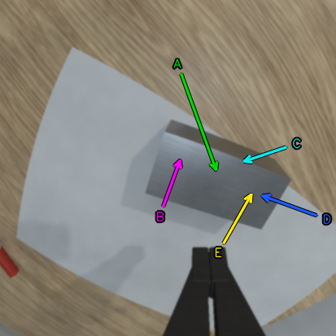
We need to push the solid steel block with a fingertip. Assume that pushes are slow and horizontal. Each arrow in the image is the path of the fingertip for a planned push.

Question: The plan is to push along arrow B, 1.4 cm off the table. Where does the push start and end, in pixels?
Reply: From [163, 205] to [179, 160]

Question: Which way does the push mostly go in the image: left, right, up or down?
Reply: up

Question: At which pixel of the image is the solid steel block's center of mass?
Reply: [216, 173]

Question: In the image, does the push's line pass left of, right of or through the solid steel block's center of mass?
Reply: Left of it

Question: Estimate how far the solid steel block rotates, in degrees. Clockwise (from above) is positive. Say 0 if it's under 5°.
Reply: 29
